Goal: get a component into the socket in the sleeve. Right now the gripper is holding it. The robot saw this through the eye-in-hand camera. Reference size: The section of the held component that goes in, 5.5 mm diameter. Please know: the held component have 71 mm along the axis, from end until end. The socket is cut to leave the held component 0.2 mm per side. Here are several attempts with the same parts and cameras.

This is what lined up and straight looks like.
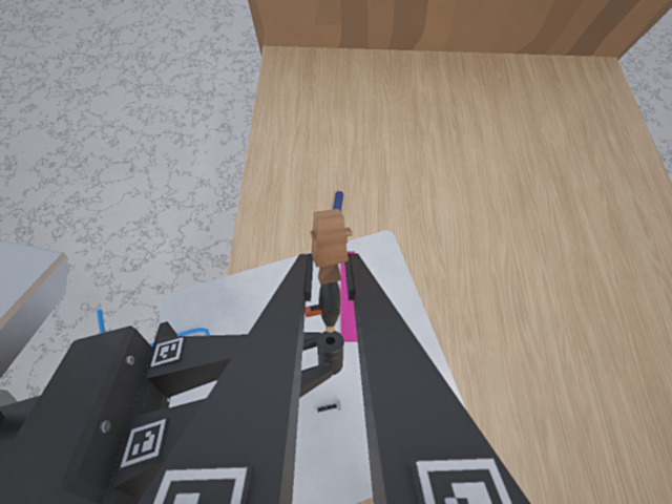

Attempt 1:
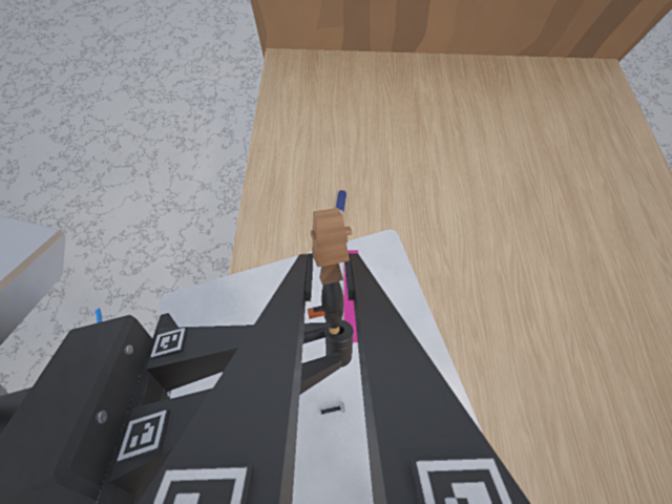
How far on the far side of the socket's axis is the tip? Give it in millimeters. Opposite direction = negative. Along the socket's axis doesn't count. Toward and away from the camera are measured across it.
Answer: -0.4
